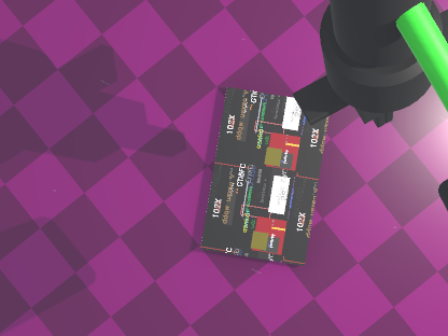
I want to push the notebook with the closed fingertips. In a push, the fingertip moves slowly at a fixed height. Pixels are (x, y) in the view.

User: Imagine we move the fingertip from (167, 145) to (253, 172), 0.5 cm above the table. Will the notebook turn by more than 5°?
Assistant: No
